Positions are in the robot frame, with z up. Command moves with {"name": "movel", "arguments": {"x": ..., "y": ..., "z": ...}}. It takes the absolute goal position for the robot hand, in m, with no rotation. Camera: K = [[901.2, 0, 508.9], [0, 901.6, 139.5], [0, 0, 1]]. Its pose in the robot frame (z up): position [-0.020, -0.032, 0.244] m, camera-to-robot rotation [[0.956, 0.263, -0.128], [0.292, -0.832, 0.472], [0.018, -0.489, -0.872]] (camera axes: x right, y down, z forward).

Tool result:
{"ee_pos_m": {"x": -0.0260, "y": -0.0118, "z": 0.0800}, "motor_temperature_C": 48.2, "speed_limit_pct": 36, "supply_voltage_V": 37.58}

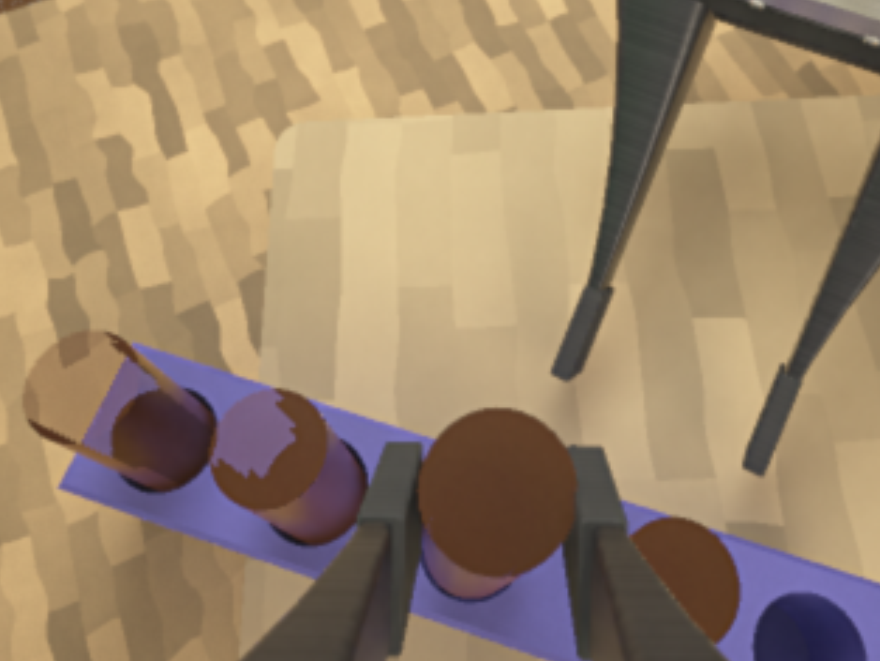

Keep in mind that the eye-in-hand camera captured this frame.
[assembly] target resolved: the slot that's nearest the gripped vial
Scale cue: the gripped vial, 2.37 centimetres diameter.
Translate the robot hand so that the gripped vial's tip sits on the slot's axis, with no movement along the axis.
{"name": "movel", "arguments": {"x": -0.0263, "y": -0.0109, "z": 0.0800}}
